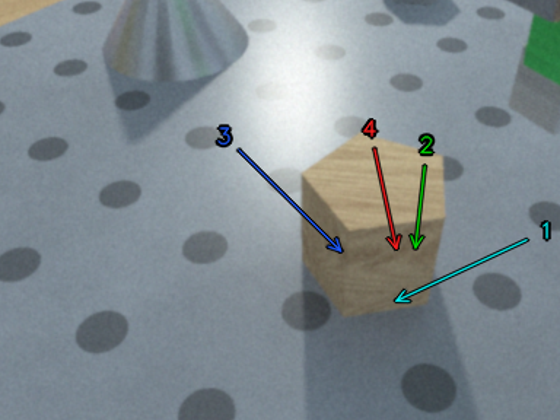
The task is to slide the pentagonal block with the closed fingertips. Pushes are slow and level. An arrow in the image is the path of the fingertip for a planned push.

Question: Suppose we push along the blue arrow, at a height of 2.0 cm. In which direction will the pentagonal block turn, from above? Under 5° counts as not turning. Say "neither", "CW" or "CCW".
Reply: CCW
